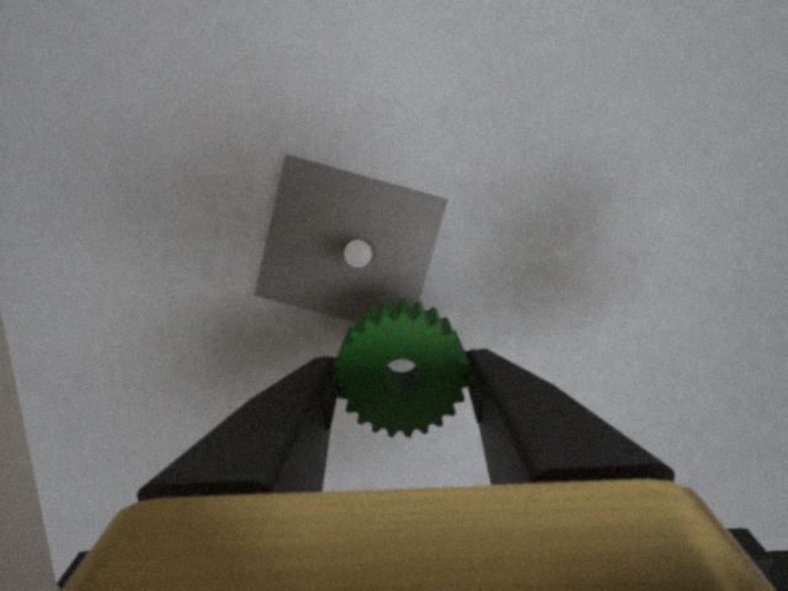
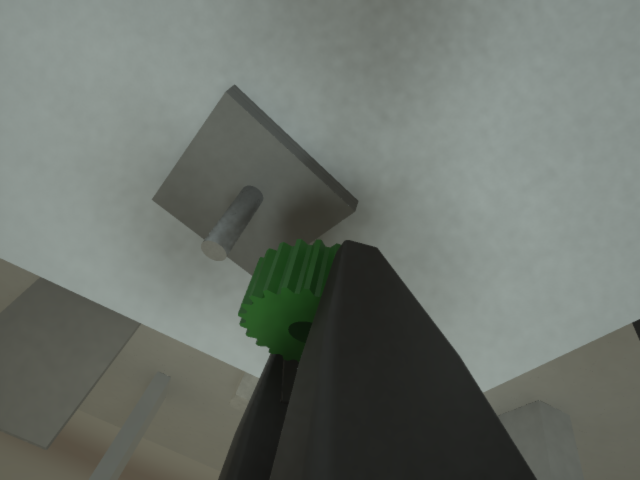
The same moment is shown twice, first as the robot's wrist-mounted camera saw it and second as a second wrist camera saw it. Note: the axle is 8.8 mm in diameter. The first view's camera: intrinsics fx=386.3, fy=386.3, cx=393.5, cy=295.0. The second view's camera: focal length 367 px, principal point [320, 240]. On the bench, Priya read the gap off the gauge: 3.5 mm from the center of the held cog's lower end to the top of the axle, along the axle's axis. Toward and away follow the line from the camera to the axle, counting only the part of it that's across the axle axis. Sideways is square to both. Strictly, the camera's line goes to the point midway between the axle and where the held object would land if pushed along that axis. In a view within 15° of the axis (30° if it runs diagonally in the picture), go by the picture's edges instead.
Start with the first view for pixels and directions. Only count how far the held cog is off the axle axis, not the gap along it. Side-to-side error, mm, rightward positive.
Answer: 14.1 mm
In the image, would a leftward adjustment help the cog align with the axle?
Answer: Yes
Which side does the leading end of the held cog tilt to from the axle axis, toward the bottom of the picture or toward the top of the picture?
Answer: Up
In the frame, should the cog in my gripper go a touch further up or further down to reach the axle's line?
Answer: up
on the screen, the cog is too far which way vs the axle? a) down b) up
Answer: a
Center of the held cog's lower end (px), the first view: [401, 355]
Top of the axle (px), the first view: [357, 253]
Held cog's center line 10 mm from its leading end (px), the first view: [401, 369]
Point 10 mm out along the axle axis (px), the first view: [354, 255]
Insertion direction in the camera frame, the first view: [0.01, -0.14, 0.99]
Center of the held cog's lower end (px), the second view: [319, 285]
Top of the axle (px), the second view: [213, 251]
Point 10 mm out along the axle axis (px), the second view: [197, 273]
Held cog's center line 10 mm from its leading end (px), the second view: [313, 314]
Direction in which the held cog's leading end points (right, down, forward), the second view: [0.18, -0.70, 0.69]
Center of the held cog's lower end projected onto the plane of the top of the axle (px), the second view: [322, 277]
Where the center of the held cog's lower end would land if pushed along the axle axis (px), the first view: [401, 352]
